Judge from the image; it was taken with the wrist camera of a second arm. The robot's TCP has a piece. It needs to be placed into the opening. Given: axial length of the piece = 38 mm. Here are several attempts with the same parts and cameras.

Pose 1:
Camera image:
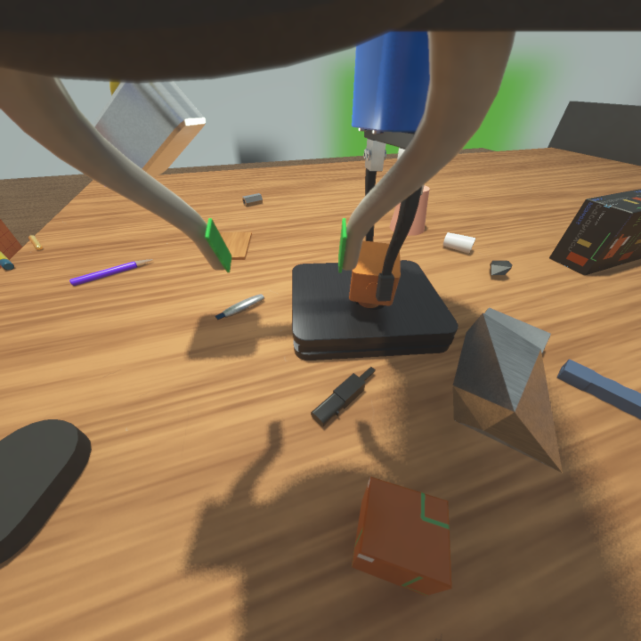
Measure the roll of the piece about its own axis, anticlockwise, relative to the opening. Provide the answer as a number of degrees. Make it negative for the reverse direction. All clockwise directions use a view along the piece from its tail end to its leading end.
-14.6
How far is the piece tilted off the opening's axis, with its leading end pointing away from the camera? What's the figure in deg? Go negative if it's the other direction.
6.0
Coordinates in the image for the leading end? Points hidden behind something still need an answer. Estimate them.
(368, 299)
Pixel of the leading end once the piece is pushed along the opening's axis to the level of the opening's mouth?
(368, 300)
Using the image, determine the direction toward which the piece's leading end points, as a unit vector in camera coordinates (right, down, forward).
[-0.01, 0.67, 0.74]

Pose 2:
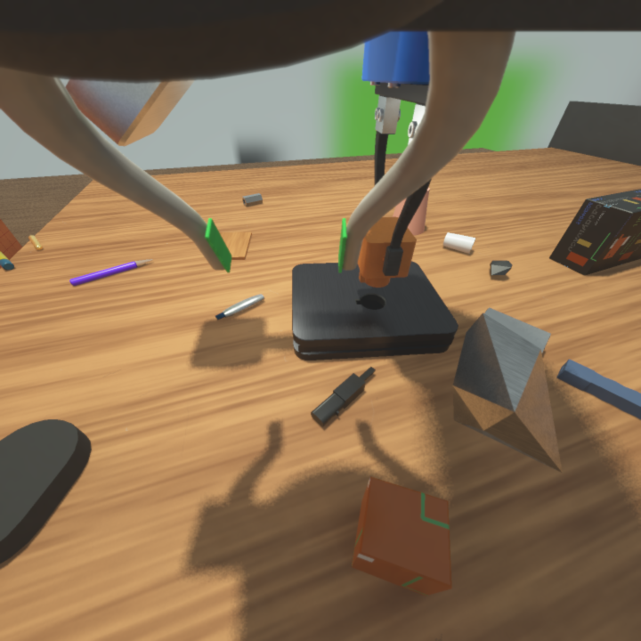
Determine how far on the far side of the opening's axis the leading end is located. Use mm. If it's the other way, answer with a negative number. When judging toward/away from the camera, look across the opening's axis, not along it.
0.0
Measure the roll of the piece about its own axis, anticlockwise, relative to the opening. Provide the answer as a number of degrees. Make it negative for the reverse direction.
0.0
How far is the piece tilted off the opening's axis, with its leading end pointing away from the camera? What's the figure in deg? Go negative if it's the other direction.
0.0
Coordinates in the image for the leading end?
(376, 280)
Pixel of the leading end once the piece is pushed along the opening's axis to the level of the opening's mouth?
(372, 301)
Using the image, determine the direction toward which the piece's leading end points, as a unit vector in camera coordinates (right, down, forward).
[-0.01, 0.74, 0.67]

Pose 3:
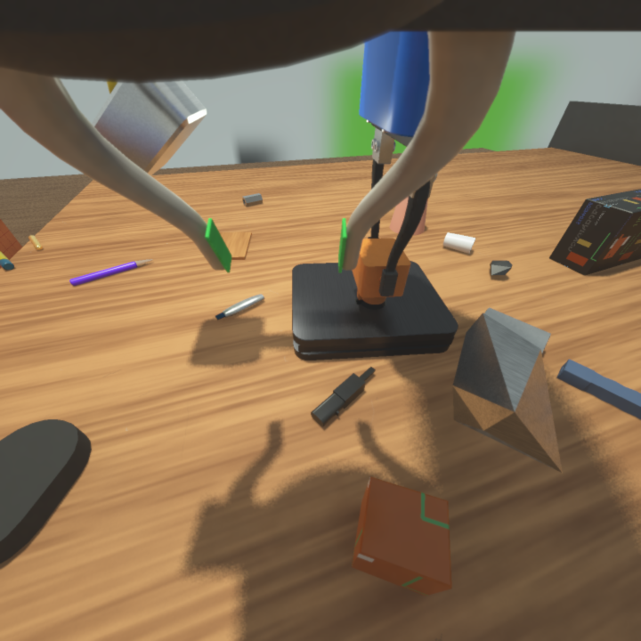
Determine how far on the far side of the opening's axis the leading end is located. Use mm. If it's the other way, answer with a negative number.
0.0
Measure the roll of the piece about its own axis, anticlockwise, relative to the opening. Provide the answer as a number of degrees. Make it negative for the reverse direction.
0.0
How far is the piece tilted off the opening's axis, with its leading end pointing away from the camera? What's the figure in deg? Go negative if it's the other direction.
0.2
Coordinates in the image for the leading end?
(373, 297)
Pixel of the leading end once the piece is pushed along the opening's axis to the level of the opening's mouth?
(372, 301)
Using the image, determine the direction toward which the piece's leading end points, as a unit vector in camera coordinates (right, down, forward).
[-0.01, 0.74, 0.67]

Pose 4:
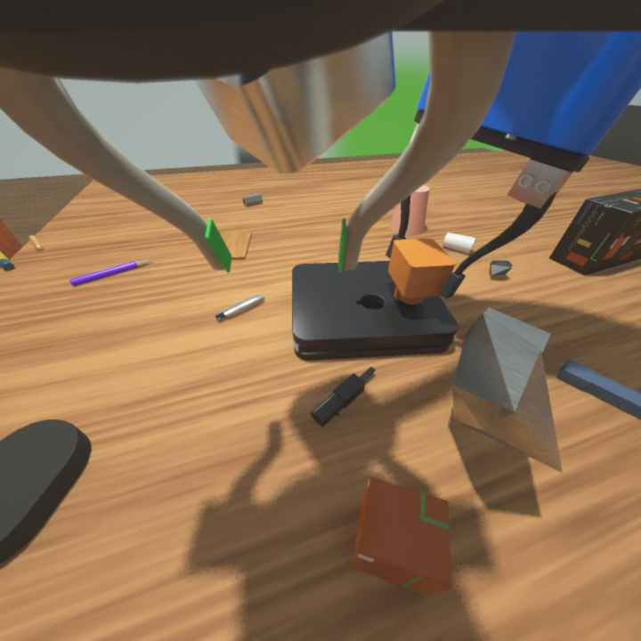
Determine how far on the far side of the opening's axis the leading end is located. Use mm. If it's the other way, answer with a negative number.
10.3
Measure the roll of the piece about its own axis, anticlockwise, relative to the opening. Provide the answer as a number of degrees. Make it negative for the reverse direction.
2.1
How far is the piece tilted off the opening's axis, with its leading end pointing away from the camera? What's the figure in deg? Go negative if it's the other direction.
0.0
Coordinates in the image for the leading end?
(410, 297)
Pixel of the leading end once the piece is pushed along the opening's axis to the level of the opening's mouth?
(409, 300)
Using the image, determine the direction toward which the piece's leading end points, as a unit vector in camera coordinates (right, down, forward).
[-0.01, 0.74, 0.67]
